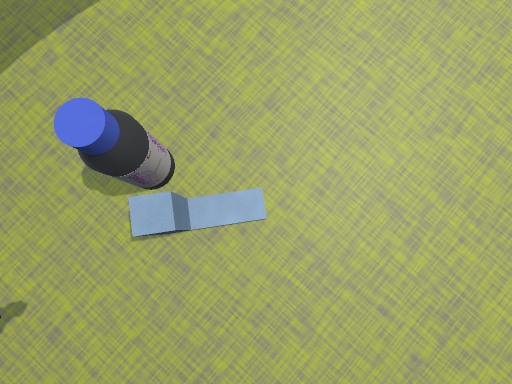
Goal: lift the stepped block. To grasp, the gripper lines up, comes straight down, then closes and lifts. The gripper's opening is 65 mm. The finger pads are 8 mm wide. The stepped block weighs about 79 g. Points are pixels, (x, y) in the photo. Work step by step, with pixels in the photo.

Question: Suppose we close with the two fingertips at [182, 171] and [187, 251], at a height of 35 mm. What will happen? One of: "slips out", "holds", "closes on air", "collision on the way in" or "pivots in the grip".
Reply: Way in: clear.
The fingers overlap it by 36 mm from their tips.
Width at the pads: 27 mm
Once gripped, the pads press on it head-on.
Weight: about 79 g
Center of mass: [188, 213], 2 mm horizontally from the middle of where it's gripped
The pads can hold that.
Answer: holds
